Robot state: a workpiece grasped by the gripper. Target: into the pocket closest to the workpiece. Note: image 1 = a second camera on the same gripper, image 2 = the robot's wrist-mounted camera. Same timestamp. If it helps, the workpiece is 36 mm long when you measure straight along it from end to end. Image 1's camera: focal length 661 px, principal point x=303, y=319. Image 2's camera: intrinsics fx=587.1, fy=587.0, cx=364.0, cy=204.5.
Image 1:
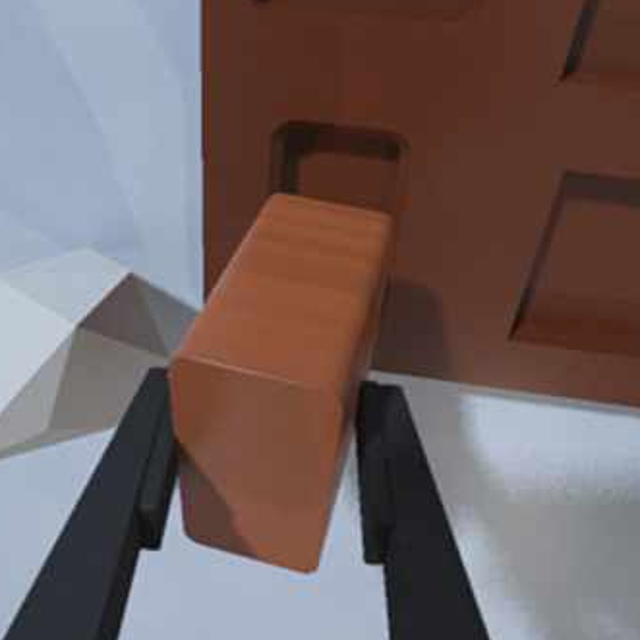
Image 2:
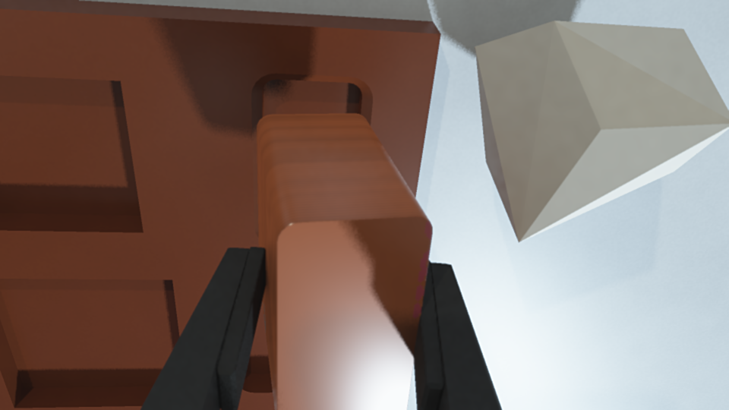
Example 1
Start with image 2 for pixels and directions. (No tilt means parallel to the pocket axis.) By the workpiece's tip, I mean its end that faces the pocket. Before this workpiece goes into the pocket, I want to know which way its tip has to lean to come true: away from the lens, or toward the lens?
Toward the lens

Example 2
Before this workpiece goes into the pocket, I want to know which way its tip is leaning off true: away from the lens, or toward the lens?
Away from the lens

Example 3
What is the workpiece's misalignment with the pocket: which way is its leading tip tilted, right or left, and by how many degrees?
Left, 8 degrees

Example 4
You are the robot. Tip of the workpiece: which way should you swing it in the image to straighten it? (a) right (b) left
a

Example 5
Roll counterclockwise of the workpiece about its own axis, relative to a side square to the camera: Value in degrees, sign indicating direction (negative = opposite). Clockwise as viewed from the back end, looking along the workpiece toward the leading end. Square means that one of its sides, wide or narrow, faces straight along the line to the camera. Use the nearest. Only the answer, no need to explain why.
-16

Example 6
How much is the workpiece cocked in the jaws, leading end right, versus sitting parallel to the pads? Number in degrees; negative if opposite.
-13

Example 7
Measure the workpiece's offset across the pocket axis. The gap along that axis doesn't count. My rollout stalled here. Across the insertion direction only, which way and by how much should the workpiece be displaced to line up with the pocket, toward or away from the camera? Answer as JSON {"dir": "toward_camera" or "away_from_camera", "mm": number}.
{"dir": "away_from_camera", "mm": 2.0}
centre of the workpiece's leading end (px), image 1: x=320, y=302
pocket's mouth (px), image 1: x=331, y=236
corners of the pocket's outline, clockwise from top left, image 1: x=282, y=129, x=404, y=144, x=371, y=326, x=271, y=312
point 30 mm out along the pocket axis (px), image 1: x=314, y=336
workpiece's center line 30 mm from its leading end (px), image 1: x=265, y=443
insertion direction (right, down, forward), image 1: [0.12, -0.58, 0.80]
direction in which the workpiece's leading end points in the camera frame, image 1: [0.25, -0.62, 0.74]
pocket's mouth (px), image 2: x=310, y=168
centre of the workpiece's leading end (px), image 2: x=311, y=207
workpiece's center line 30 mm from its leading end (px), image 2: x=341, y=310
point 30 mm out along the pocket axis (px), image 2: x=311, y=255
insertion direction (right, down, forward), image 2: [-0.08, -0.55, 0.83]
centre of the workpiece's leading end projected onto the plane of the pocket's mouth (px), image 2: x=310, y=160
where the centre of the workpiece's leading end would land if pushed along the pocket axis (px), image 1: x=330, y=246
